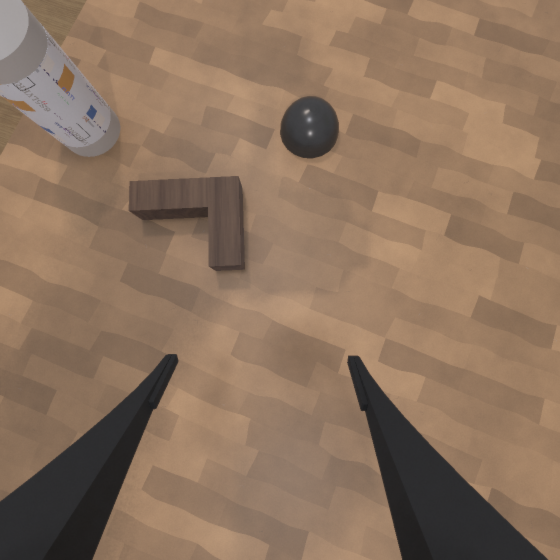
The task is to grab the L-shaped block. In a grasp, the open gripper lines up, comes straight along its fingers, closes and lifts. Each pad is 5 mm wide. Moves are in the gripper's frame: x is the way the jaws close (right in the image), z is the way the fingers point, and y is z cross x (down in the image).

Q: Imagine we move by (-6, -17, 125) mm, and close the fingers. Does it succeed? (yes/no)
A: no
